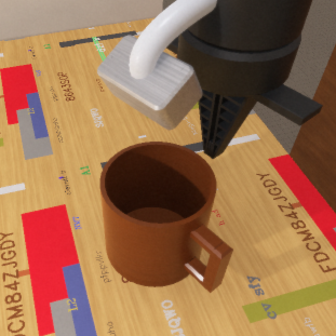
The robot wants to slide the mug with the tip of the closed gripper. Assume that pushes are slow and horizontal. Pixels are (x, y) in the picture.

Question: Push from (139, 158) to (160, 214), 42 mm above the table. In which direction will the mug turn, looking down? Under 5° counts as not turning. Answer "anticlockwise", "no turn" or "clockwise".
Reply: no turn
